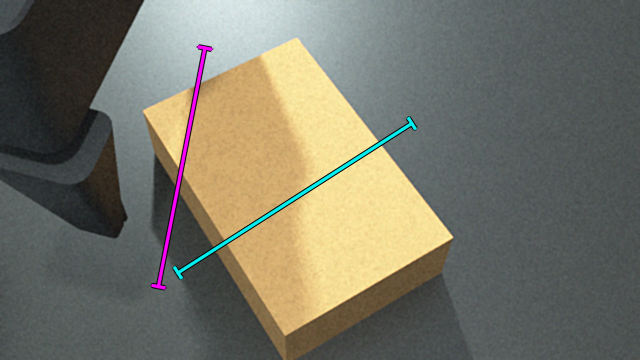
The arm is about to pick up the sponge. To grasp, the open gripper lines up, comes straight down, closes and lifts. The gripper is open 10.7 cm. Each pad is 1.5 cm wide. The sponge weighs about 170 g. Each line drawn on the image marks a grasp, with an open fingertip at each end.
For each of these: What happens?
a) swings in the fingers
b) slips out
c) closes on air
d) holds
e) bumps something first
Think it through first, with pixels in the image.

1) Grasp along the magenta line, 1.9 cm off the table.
Open fingertips: (158, 286) and (204, 48)
Way in: clear.
The fingers overlap it by 1.1 cm from their tips.
They meet a corner or a slope.
That's too steep for friction to hold.
Answer: b
